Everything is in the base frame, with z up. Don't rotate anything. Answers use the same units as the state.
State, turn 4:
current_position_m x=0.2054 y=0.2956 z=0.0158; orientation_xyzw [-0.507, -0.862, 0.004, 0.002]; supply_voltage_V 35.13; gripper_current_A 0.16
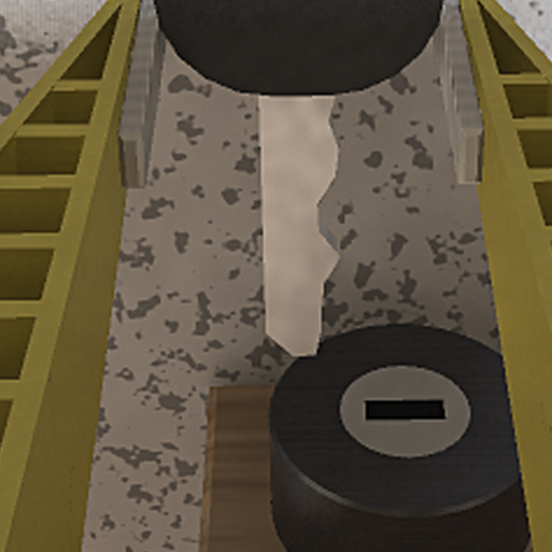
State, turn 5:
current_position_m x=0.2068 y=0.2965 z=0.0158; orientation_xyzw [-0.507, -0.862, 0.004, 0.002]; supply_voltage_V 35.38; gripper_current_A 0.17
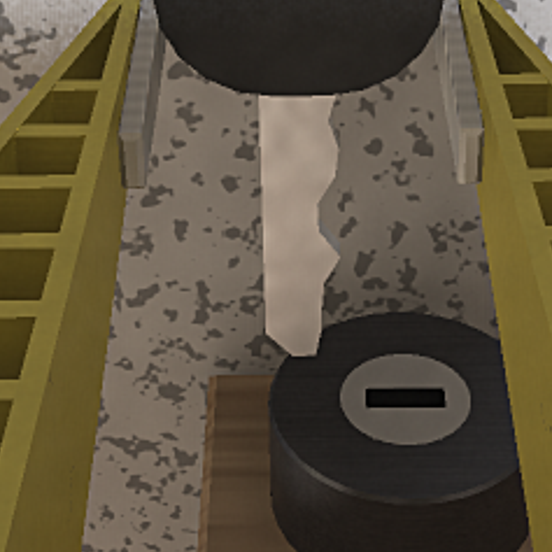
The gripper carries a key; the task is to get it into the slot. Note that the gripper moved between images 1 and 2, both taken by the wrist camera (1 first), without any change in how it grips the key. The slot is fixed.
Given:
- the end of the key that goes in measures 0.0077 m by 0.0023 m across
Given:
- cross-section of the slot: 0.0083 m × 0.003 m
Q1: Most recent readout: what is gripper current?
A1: 0.17 A
